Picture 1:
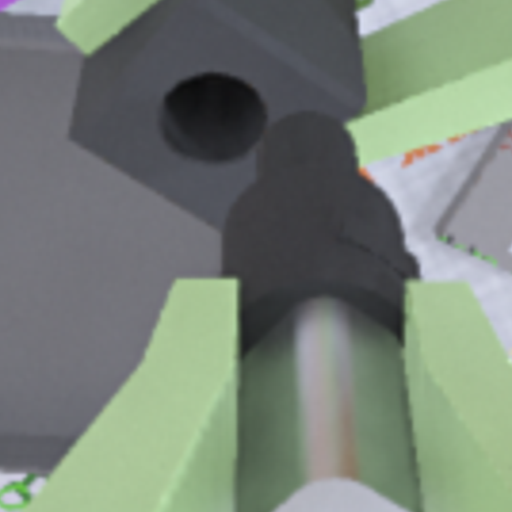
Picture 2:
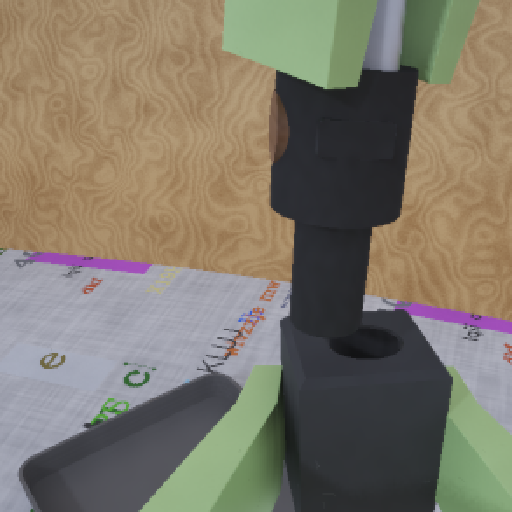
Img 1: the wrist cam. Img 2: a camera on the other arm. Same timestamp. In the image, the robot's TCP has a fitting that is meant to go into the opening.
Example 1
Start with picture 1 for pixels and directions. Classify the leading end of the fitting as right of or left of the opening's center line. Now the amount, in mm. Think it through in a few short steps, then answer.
Tip at [307, 152], opening at [213, 120]
Gap along the axis ≈ 9.0 mm
Pushed straight in, it lands at [306, 116]
Its miss has a component of 93.0 px right
Scale that way ≈ 7.35 px/mm
Offset = 93.0 / 7.35 = 12.7 mm
So: right, 12.7 mm
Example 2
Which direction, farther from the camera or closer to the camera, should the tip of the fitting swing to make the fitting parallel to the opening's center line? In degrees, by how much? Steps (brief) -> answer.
Tip at [307, 152]
50 mm back along its center line: [321, 390]
If it were straight, that would be at [317, 423]
The difference has a component of 31.6 px closer to the camera
At about 6.94 px/mm, that's 31.6 / 6.94 = 4.6 mm
Its tail end leans asin(4.6 / 50) = 5° that way, so its tip points farther from the camera
So: closer, 5 degrees
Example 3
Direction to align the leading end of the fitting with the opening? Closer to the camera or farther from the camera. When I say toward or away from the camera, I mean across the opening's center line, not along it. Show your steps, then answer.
Picture 1: tip at [307, 152], opening at [213, 120]
Picture 2: tip at [325, 320], opening at [364, 341]
Let g be the gap along the axis, d the offset away from picture 1's camera, and s the offset to the right in picture 1
s ≈ 12.6 mm
In picture 1 it looks 3.6 mm out along the axis: 0.54 g + 0.84 d - 0.05 s = 3.6
In picture 2 it looks 3.4 mm out along the axis: 0.89 g + 0.28 d - 0.35 s = 3.4
Solving: g = 9.0 mm, d = -0.8 mm
So: farther
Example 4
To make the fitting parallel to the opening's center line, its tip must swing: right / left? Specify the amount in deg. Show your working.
Tip at [307, 152]
50 mm back along its center line: [321, 390]
If it were straight, that would be at [317, 423]
The difference has a component of 2.4 px right
At about 9.66 px/mm, that's 2.4 / 9.66 = 0.2 mm
Its tail end leans asin(0.2 / 50) = 0° that way
So: 0 degrees
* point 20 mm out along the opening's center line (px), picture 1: [208, 206]
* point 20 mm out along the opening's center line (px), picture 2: [368, 246]
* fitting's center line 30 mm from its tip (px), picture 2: [339, 158]
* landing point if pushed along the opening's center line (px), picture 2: [324, 364]
